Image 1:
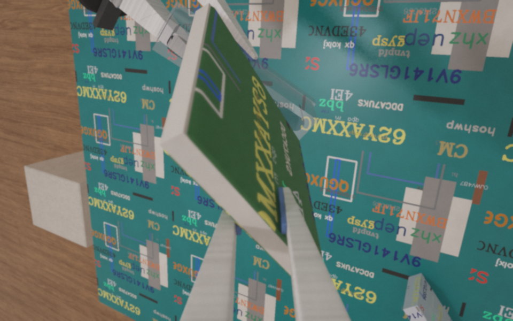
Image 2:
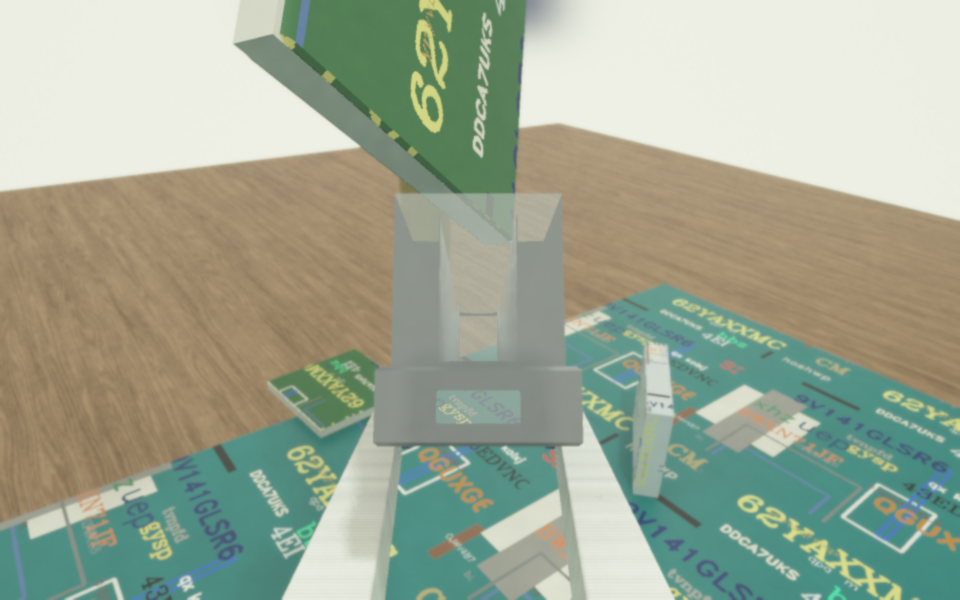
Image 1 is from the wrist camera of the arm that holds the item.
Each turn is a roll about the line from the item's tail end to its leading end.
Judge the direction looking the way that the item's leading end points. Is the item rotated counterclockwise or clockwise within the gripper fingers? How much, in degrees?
28° counterclockwise
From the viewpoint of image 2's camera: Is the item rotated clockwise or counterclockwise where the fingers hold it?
clockwise
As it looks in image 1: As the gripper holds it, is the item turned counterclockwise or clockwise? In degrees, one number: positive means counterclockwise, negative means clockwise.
+28
